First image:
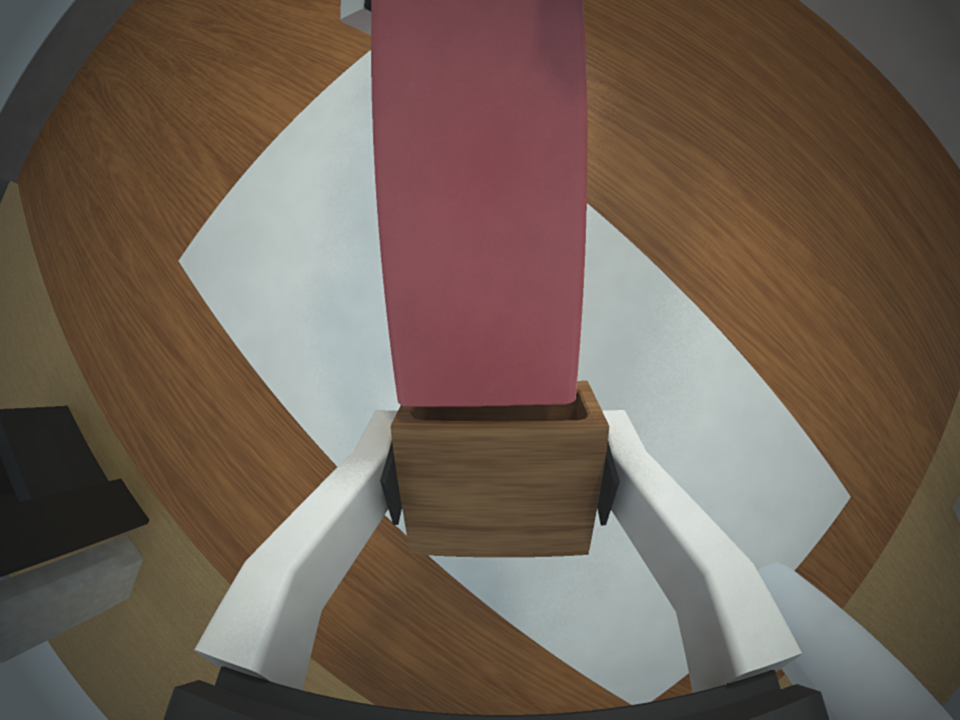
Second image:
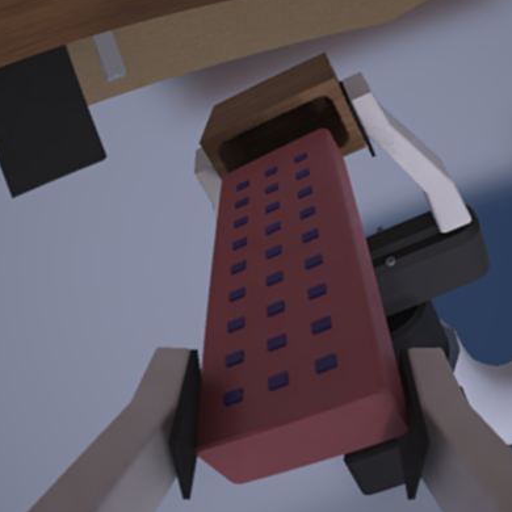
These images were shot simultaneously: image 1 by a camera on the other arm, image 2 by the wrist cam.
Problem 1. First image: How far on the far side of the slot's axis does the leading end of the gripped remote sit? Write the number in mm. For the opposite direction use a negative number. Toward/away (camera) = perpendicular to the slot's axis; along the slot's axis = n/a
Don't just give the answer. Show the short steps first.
The first image: tip at (486, 389), slot at (500, 401)
The second image: tip at (282, 170), slot at (282, 144)
Let g be the gap along the axis, d the offset away from the first image's camera, and s the offset to the right in the first image
s ≈ -3.9 mm
In the first image it looks 3.6 mm out along the axis: 0.9 g + 0.44 d + 0.01 s = 3.6
In the second image it looks 10.6 mm out along the axis: 0.36 g - 0.82 d - 0.44 s = 10.6
Solving: g = 7.7 mm, d = -7.5 mm
So: -7.5

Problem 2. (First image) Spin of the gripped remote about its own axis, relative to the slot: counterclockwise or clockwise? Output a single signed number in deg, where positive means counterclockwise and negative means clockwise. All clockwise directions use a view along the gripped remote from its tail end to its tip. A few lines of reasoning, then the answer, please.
Across its tip, its midline runs from (405, 389) to (568, 387)
Matched to the slot, that would run from (405, 389) to (568, 388)
So it's rolled about 1° counterclockwise
So: 1

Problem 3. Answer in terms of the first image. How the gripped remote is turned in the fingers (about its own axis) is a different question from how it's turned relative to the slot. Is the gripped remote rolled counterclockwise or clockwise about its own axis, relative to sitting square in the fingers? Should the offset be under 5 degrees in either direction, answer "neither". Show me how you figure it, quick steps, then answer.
Across its tip, its midline runs from (405, 389) to (568, 387)
Square in the fingers, that would run from (419, 373) to (565, 407)
So it's rolled about 27° counterclockwise
So: counterclockwise

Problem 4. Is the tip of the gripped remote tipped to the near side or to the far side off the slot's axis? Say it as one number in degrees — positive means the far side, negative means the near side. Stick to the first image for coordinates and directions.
5

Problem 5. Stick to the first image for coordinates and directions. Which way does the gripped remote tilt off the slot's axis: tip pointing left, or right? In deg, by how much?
right, 1 degree
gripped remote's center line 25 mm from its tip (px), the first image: (484, 303)
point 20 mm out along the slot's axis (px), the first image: (500, 339)
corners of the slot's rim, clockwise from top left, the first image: (423, 386), (577, 386), (590, 419), (409, 419)
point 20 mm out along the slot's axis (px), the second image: (282, 163)
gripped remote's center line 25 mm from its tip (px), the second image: (285, 204)
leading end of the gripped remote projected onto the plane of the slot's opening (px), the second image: (282, 163)
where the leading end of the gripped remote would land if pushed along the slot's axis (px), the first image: (486, 413)
